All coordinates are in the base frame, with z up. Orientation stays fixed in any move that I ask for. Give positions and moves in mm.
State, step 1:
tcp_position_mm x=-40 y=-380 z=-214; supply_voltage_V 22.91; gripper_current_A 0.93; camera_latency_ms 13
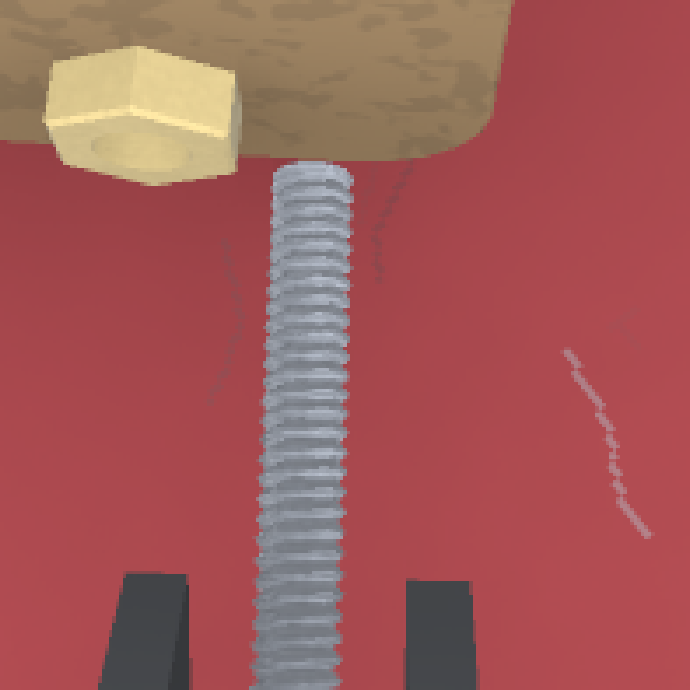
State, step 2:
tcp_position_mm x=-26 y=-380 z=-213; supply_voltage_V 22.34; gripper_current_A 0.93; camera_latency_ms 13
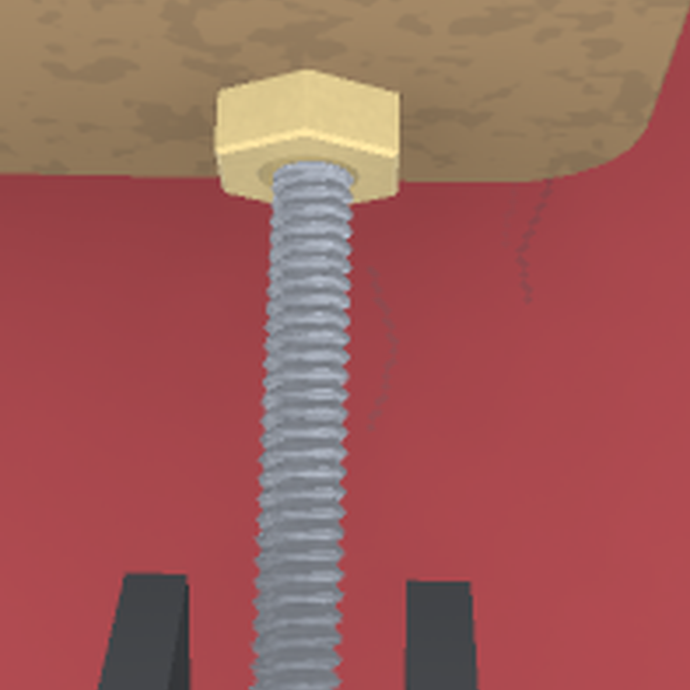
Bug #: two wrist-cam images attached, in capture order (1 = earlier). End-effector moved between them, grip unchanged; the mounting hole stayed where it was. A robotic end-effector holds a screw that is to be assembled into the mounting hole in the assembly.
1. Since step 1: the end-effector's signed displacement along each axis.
x=14 y=0 z=1
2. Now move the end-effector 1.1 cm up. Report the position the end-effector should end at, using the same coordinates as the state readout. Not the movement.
x=-26 y=-380 z=-202
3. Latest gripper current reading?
0.93 A
